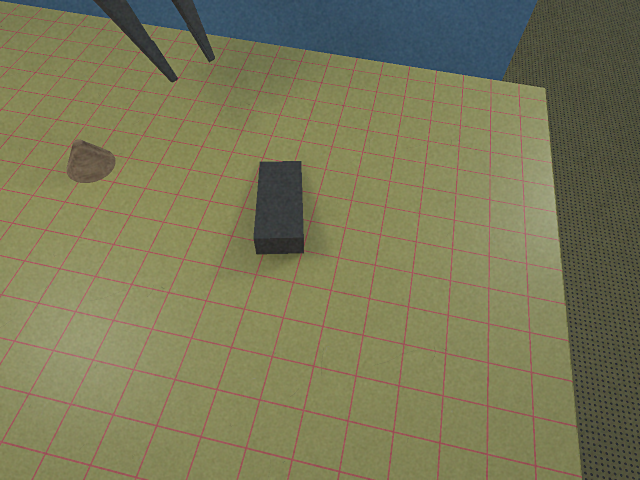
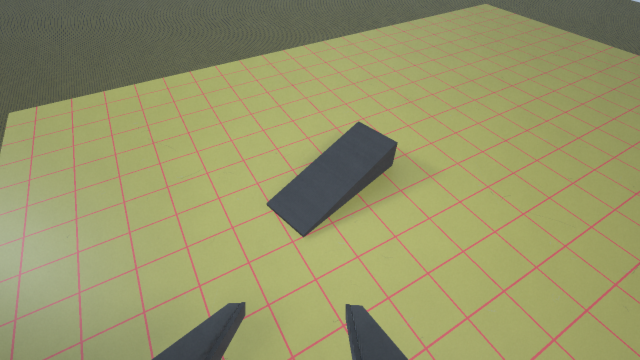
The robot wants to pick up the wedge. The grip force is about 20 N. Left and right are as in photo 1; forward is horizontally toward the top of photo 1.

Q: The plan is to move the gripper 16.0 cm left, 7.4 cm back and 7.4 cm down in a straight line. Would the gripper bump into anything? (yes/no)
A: yes
